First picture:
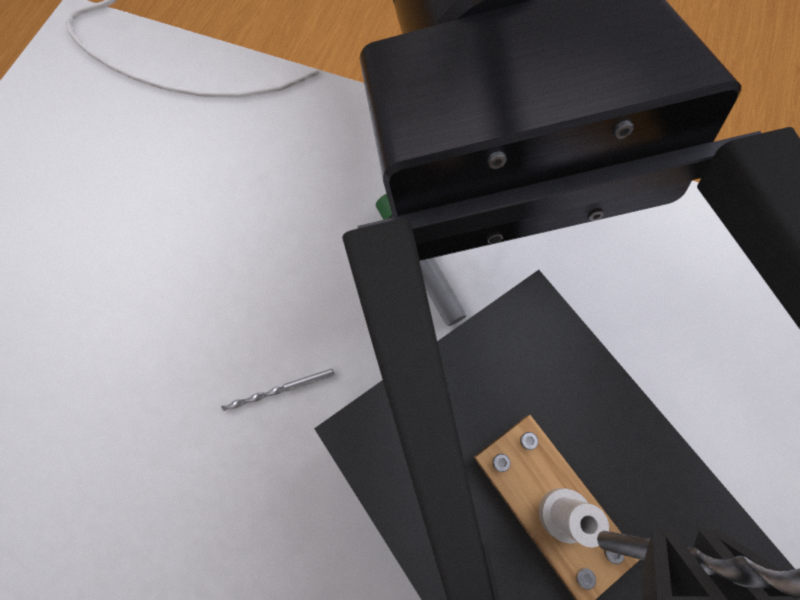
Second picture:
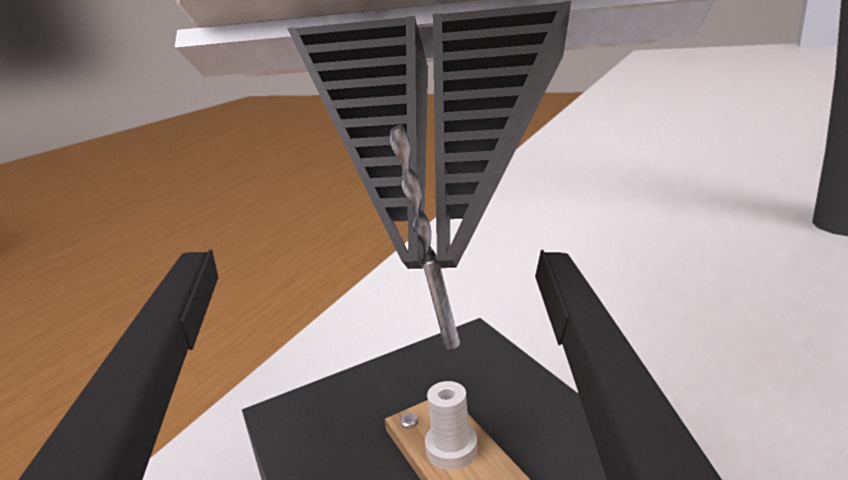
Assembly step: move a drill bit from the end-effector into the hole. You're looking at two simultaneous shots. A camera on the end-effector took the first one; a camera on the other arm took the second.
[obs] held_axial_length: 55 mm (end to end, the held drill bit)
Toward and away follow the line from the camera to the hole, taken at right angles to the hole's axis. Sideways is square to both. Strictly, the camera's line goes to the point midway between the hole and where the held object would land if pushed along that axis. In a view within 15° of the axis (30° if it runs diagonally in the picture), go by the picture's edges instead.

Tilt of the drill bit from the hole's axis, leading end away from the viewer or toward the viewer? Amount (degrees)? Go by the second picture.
4° away

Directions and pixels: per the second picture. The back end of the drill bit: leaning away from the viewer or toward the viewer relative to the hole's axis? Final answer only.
toward

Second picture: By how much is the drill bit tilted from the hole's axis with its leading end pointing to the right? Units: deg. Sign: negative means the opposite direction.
8

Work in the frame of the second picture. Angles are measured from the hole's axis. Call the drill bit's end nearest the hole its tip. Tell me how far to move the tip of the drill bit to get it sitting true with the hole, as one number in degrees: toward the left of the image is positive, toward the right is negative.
8°

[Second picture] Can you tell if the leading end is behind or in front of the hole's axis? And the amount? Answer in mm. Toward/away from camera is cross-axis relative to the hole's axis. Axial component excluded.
0 mm
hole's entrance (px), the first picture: [589, 525]
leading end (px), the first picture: [604, 540]
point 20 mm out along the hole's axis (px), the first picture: [628, 542]
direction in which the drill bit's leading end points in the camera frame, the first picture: [-0.12, 0.37, 0.92]
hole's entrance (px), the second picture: [446, 393]
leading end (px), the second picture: [452, 345]
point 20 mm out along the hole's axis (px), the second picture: [440, 326]
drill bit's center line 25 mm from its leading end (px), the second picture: [429, 257]
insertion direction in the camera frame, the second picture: [0.09, 0.91, 0.40]
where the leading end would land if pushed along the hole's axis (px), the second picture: [456, 392]
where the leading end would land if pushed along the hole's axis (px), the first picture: [579, 528]

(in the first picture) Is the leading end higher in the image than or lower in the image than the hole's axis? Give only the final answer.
lower

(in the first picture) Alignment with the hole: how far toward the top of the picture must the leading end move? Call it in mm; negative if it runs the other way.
2
